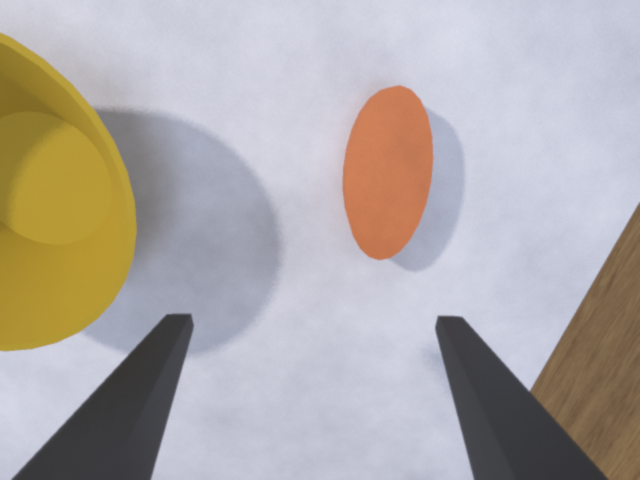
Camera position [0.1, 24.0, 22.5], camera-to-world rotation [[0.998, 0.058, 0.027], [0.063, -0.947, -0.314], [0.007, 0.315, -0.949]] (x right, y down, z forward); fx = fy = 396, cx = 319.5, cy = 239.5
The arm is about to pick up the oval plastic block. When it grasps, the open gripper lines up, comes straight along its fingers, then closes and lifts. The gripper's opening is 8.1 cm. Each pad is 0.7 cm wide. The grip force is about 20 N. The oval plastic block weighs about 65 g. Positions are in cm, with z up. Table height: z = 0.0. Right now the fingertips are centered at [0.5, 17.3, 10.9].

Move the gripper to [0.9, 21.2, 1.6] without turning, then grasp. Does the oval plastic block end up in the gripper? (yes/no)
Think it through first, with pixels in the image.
Open fingertips: [251, 164] and [406, 165]
Their height above the table: 1.6 cm
Way in: a finger hits the oval plastic block at [419, 176].
Answer: no

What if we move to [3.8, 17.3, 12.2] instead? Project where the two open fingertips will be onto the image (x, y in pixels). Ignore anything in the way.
[289, 347] and [556, 349]

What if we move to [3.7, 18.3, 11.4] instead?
[291, 304] and [547, 306]
